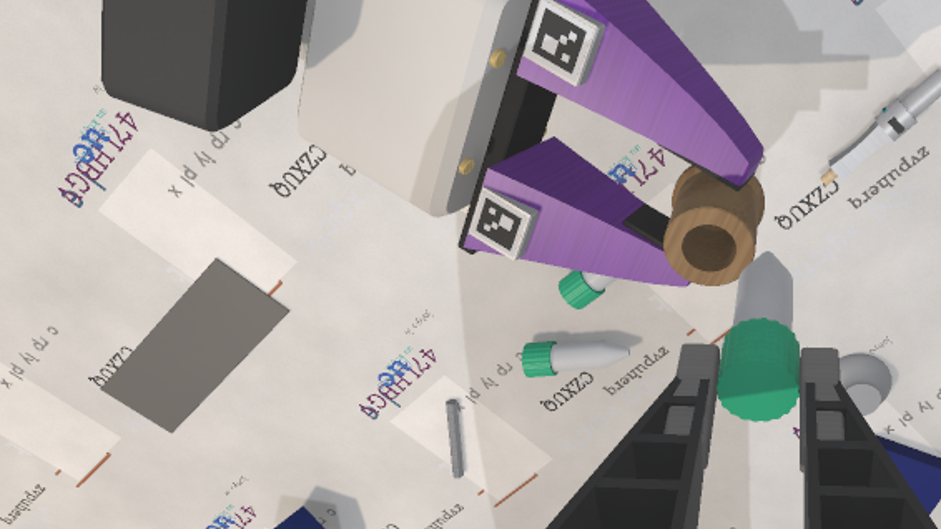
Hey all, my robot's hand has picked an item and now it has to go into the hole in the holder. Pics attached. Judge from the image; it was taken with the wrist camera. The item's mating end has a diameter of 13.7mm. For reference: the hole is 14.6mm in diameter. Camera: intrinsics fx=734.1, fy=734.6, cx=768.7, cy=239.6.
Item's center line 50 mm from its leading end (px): [758, 389]
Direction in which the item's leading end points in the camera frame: [0.04, -0.52, 0.85]
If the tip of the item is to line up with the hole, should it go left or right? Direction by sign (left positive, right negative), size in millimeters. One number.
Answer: +15.6
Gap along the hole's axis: 2.3 mm
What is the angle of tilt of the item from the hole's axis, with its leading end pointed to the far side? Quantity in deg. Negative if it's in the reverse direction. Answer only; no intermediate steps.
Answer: -1
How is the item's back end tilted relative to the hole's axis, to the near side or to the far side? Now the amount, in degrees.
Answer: Far side, 1°
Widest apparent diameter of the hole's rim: 55 px
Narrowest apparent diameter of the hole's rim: 47 px
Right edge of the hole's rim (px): [736, 252]
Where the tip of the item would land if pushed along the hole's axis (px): [768, 252]
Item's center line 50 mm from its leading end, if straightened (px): [759, 384]
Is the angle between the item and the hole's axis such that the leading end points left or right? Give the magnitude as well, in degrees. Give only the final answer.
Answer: 0°
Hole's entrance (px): [709, 248]
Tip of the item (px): [767, 256]
